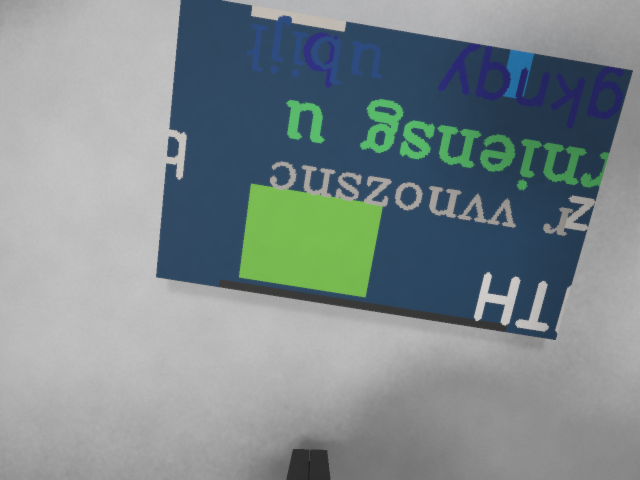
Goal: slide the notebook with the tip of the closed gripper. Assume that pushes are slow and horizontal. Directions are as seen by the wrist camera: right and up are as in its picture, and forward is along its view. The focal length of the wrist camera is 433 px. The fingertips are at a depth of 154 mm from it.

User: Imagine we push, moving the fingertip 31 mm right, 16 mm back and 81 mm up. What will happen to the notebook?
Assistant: It slides, and turns counterclockwise by about 15° (seen from above).

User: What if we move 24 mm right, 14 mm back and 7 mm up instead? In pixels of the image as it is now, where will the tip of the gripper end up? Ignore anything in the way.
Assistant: (382, 467)

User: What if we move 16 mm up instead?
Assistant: (309, 420)
